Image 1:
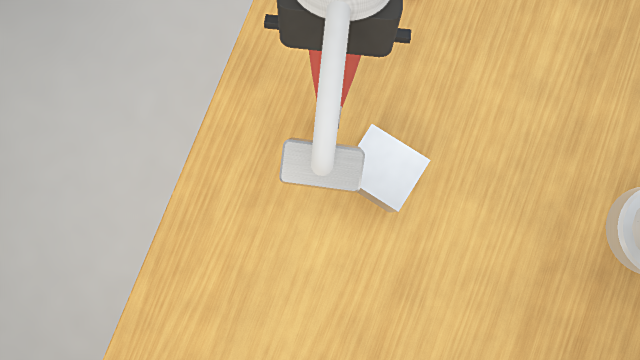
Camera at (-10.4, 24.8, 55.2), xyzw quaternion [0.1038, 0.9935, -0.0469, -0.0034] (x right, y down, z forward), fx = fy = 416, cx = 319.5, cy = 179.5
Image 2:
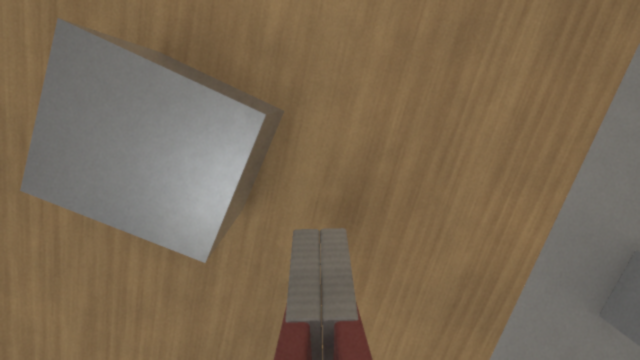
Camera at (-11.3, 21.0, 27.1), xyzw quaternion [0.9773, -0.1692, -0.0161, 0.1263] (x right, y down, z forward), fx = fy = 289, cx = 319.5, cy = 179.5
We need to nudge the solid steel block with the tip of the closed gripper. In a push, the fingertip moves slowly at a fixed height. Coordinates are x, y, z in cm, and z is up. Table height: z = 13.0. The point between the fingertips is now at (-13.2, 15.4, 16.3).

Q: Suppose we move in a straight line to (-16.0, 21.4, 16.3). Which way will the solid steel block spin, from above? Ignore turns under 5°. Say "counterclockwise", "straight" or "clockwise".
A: counterclockwise

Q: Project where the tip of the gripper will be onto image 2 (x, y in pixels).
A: (192, 136)

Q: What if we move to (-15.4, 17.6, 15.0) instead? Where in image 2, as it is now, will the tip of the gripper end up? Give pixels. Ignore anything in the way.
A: (256, 209)

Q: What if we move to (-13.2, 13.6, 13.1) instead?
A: (330, 250)

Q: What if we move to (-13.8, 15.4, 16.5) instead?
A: (304, 259)

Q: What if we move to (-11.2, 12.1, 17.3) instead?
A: (394, 318)
